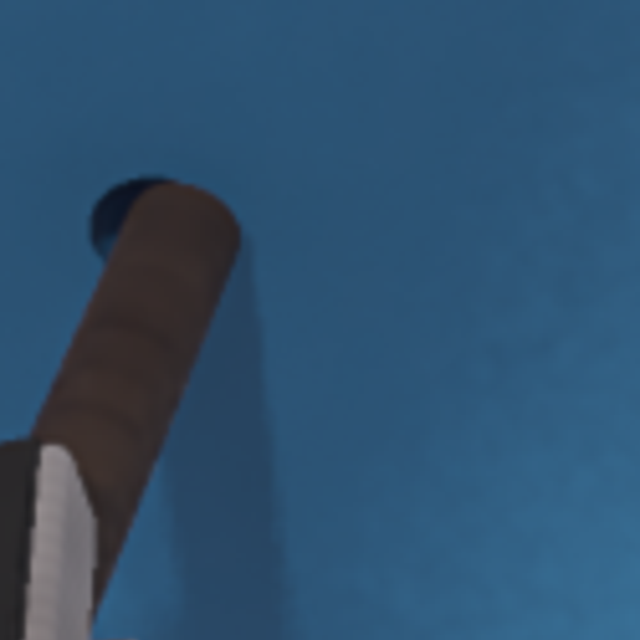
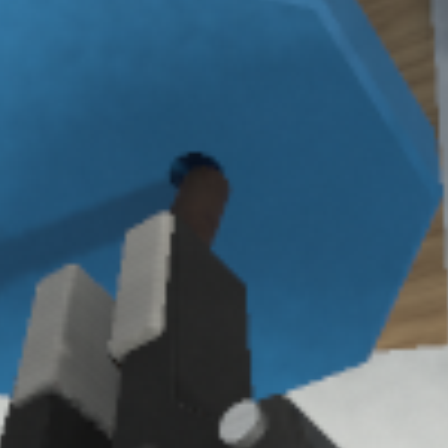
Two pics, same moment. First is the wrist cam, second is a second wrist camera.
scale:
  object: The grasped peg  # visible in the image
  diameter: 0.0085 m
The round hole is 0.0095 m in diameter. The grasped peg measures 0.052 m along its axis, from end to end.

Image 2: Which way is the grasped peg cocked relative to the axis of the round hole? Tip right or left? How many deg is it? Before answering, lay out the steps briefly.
Tip at (206, 188)
10 mm back along its center line: (196, 213)
If it were straight, that would be at (202, 224)
The difference has a component of 7.3 px left
At about 6.03 px/mm, that's 7.3 / 6.03 = 1.2 mm
Its back end leans asin(1.2 / 10) = 7° that way, so its tip points right
So: right, 7 degrees
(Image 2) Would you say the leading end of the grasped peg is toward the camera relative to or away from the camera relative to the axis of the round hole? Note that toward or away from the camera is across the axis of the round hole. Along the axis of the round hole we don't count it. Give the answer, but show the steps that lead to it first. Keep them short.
Image 2: tip at (206, 188), round hole at (196, 175)
Image 1: tip at (186, 227), round hole at (152, 230)
Let g be the gap along the axis, d the offset away from image 2's camera, and s the offset to the right in image 2
s ≈ 2.0 mm
In image 2 it looks 2.0 mm out along the axis: 0.6 g + 0.8 d - 0.01 s = 2.0
In image 1 it looks 2.4 mm across the axis (right is positive): 0.91 d + 0.42 s = 2.4
Solving: g = 1.1 mm, d = 1.7 mm
So: away
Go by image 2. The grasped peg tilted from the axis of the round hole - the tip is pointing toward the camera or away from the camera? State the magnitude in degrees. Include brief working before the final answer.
Tip at (206, 188)
10 mm back along its center line: (196, 213)
If it were straight, that would be at (202, 224)
The difference has a component of 8.8 px toward the camera
At about 4.69 px/mm, that's 8.8 / 4.69 = 1.9 mm
Its back end leans asin(1.9 / 10) = 11° that way, so its tip points away from the camera
So: away, 11 degrees
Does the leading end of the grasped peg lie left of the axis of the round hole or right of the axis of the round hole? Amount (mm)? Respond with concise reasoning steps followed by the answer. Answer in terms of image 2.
Tip at (206, 188), round hole at (196, 175)
Gap along the axis ≈ 1.0 mm
Pushed straight in, it lands at (206, 184)
Its miss has a component of 11.7 px right
Scale that way ≈ 5.77 px/mm
Offset = 11.7 / 5.77 = 2.0 mm
So: right, 2.0 mm
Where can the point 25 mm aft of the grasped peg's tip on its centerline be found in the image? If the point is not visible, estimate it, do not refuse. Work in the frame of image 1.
(92, 449)
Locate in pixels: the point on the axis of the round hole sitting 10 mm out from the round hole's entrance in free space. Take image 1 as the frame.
(147, 313)
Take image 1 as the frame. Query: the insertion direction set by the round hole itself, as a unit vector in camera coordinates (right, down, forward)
[0.03, -0.69, 0.73]
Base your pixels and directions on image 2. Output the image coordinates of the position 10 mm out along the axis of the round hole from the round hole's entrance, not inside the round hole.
(191, 211)
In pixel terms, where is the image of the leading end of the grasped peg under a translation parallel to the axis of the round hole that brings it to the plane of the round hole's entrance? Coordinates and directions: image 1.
(186, 219)
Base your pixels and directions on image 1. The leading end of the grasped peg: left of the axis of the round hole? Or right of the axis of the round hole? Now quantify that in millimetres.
right, 2.5 mm
